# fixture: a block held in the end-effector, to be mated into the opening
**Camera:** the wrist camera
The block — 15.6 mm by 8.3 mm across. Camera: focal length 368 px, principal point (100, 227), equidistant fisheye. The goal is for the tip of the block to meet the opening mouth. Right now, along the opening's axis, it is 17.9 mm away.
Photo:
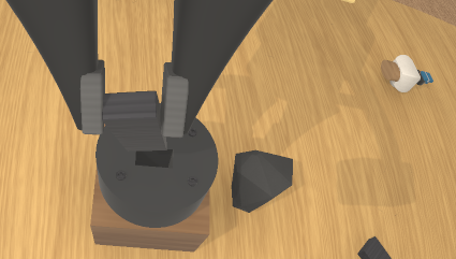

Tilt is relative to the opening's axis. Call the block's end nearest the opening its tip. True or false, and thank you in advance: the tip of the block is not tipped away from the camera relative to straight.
False
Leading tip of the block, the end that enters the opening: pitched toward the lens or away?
Away
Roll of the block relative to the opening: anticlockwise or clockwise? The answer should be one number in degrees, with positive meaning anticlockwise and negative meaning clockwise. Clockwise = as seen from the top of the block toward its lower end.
2
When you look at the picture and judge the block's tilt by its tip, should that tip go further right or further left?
The tip should go further left.
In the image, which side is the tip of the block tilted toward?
Right
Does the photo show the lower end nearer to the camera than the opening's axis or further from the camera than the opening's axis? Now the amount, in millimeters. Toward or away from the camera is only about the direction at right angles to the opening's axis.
2.6 mm nearer
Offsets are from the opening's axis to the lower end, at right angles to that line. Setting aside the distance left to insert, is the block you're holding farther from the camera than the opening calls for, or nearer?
Nearer
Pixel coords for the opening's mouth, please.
(154, 157)
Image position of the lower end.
(146, 140)
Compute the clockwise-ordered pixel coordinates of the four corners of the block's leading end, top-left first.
(127, 131), (166, 130), (166, 150), (127, 151)
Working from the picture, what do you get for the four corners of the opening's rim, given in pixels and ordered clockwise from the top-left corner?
(136, 146), (173, 149), (172, 168), (135, 165)
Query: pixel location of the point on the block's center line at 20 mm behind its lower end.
(140, 127)
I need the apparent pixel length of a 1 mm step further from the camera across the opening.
2.0
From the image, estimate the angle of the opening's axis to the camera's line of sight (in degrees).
28
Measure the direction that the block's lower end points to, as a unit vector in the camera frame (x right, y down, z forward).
[0.24, 0.00, 0.97]
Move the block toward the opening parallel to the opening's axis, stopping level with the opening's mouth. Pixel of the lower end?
(144, 160)
